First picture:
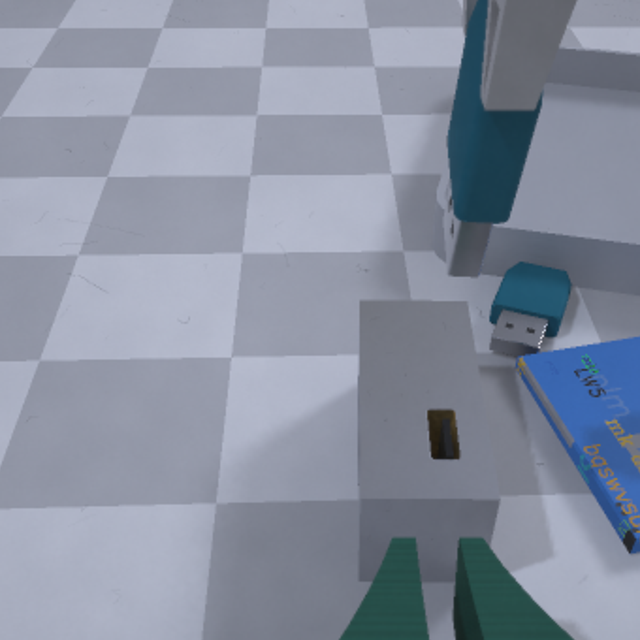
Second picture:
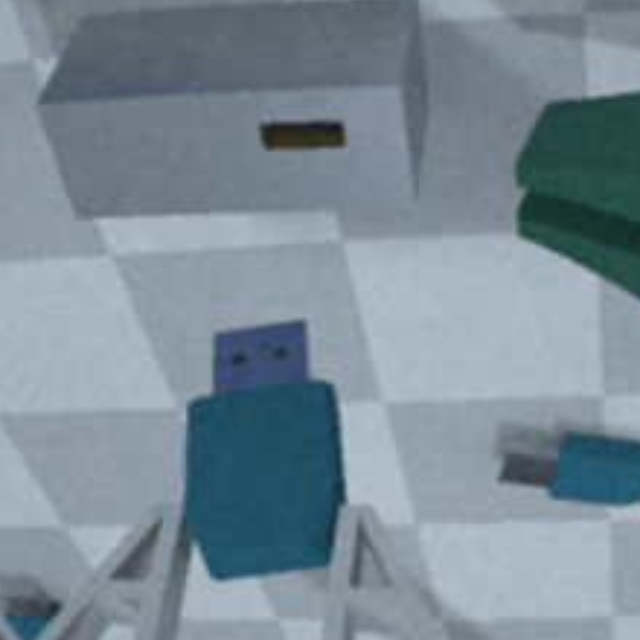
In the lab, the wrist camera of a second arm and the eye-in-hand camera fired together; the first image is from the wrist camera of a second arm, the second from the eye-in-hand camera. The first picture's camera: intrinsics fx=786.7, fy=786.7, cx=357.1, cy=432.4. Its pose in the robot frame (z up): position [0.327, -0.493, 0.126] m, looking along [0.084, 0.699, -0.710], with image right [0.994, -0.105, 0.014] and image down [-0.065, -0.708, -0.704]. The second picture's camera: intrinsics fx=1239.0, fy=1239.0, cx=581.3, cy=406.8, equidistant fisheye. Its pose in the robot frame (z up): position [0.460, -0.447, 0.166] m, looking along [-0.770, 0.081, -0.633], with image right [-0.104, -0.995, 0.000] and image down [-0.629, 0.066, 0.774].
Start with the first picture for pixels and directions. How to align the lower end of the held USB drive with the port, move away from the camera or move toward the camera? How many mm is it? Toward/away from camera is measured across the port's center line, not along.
Away, 1.1 mm
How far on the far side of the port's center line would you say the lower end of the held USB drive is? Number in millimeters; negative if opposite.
-1.1
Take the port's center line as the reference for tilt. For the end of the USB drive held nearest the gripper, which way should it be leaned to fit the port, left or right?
left
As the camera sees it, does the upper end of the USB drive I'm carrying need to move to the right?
No
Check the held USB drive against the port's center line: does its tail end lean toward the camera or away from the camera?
Toward
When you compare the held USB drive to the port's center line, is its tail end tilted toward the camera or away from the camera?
Toward
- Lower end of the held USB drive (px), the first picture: [460, 248]
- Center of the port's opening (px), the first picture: [443, 433]
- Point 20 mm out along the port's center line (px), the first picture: [454, 347]
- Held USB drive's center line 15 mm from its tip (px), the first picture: [480, 161]
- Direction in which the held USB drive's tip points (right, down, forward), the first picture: [-0.07, 0.56, 0.83]
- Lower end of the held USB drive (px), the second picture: [262, 337]
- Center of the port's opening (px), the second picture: [302, 135]
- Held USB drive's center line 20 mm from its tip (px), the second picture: [264, 457]
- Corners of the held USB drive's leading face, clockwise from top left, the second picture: [212, 331], [306, 317], [312, 343], [220, 356]
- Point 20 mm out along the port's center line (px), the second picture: [279, 227]
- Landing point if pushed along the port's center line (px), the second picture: [309, 141]
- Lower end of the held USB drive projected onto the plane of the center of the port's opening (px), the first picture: [437, 437]
